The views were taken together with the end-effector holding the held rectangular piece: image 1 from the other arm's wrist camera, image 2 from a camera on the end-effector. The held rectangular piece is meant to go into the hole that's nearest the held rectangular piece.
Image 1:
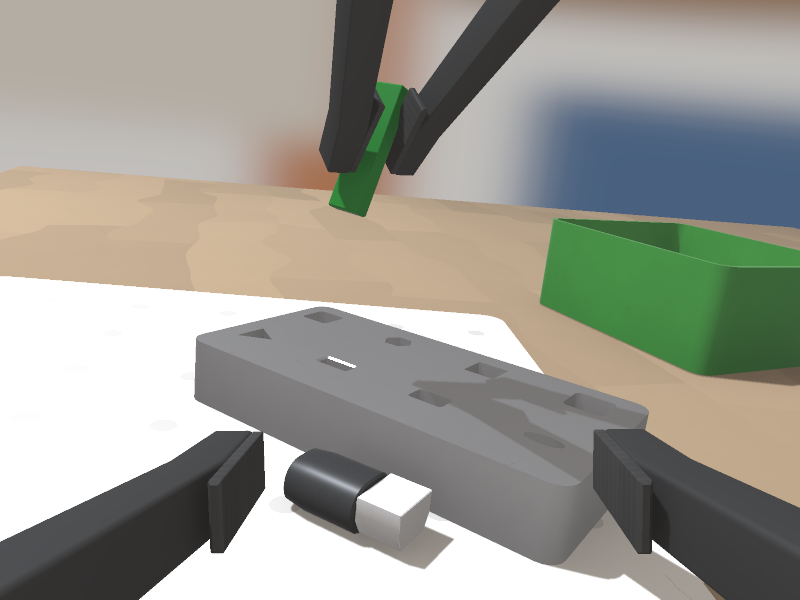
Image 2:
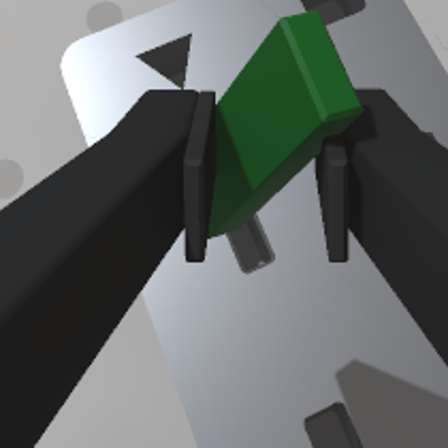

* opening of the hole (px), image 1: [336, 363]
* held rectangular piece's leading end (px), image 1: [346, 211]
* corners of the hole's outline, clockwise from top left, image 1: [317, 359], [327, 356], [355, 366], [345, 370]
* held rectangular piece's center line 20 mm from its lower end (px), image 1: [368, 149]
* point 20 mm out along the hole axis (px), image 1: [341, 306]
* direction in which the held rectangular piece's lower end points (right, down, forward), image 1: [-0.34, 0.94, 0.02]
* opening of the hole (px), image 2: [245, 233]
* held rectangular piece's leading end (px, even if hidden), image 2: [207, 192]
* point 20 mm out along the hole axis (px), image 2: [244, 204]
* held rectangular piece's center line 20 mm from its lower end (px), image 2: [256, 137]
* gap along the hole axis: 52.7 mm
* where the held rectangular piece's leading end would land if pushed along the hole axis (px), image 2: [218, 273]
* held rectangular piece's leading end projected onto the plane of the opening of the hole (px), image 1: [332, 372]
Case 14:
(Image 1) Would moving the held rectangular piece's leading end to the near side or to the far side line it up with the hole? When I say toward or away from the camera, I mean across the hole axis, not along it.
far side
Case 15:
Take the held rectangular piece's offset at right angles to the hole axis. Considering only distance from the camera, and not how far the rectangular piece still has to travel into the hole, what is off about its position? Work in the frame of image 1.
It is too close to the camera
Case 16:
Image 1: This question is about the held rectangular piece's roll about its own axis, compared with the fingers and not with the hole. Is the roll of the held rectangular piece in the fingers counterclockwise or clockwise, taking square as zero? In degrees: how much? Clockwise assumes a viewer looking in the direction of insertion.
22° counterclockwise
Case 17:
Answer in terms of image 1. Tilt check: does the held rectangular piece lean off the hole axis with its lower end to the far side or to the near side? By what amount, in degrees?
12° to the near side
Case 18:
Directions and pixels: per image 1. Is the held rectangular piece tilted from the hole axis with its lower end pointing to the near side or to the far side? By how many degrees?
12° to the near side
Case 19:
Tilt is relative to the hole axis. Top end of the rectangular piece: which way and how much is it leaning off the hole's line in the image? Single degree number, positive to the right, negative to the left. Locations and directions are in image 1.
15°
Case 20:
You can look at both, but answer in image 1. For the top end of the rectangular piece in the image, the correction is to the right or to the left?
left
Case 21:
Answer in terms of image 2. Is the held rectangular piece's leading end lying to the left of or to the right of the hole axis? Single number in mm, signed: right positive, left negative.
-4.9
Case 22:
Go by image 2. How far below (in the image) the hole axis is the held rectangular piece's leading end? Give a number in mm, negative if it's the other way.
7.1
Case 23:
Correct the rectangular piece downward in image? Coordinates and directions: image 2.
No
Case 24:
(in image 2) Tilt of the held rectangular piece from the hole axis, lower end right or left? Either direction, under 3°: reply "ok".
left
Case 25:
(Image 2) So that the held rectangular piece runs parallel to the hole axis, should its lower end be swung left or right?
right
